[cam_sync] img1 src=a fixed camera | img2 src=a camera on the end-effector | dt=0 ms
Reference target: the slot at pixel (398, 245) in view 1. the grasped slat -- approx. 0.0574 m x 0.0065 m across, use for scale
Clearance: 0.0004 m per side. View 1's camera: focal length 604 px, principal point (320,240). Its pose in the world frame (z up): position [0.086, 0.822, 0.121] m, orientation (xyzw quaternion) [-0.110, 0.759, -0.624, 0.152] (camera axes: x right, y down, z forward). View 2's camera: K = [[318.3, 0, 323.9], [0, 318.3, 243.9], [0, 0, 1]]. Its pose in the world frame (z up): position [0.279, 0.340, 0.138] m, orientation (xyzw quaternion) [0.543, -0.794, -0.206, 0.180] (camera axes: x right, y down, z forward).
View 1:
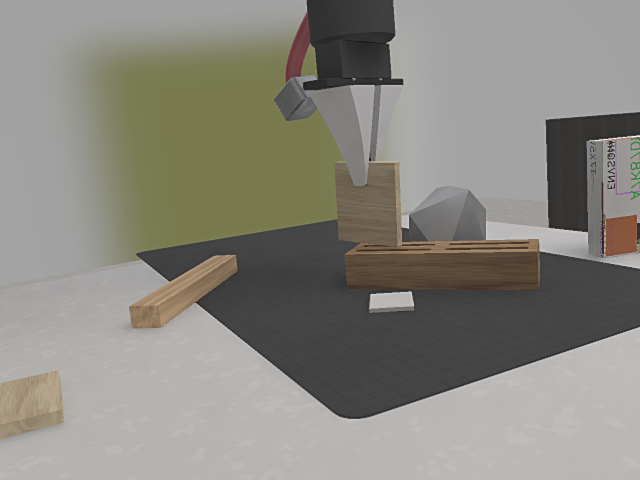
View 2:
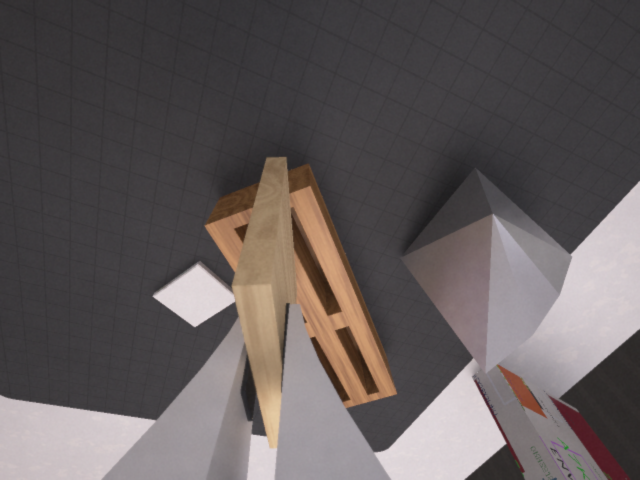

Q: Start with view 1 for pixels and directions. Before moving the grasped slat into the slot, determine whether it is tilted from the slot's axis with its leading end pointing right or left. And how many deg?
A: 2° left

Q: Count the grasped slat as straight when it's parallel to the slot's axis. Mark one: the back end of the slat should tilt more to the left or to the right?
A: left

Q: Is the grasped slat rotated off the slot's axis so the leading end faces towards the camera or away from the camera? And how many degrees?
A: 2° away

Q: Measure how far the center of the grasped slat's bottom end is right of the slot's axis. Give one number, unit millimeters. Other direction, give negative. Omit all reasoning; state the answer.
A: -22

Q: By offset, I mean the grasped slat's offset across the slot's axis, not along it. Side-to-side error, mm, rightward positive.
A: -22 mm

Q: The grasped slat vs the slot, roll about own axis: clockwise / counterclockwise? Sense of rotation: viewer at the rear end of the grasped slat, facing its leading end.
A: Clockwise

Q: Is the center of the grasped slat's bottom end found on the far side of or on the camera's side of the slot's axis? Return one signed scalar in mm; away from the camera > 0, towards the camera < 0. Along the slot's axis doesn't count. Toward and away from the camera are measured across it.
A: +3
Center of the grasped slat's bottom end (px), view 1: (369,242)
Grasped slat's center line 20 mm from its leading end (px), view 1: (368,218)
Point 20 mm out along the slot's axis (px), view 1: (396,220)
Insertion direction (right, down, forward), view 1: [0.09, 0.98, 0.18]
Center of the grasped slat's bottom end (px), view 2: (283,230)
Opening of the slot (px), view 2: (312,267)
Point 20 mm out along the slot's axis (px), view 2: (314,299)
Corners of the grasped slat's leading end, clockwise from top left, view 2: (266,157), (286,156), (296,286), (281,287)
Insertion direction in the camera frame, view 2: [-0.06, -0.52, 0.85]
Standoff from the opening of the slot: 3 mm
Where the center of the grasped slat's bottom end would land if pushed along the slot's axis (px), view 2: (284,226)
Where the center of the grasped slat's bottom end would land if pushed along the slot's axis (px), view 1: (369,246)
